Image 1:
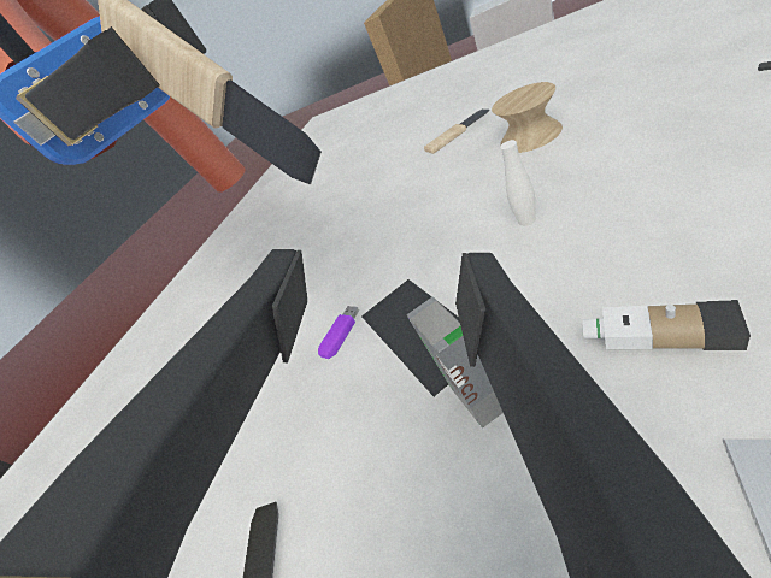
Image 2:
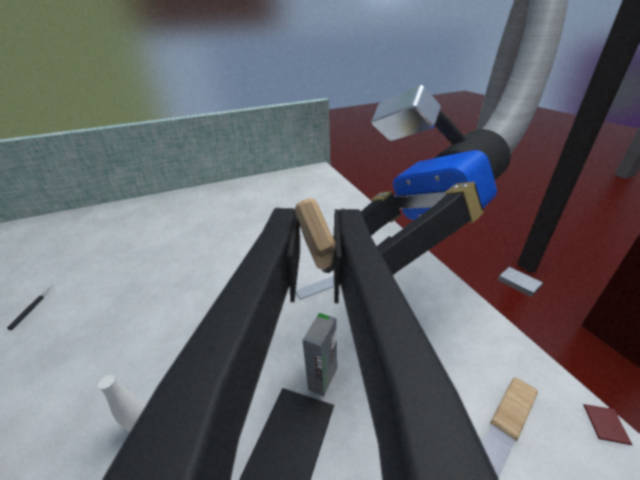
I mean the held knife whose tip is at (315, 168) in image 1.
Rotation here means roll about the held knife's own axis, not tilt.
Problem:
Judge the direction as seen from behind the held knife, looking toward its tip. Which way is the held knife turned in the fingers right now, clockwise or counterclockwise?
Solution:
Counterclockwise
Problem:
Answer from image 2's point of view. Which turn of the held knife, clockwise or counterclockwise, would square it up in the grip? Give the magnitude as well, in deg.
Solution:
Clockwise, 24°
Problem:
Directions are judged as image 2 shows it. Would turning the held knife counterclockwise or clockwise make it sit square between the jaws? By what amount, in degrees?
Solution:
Clockwise, 24°
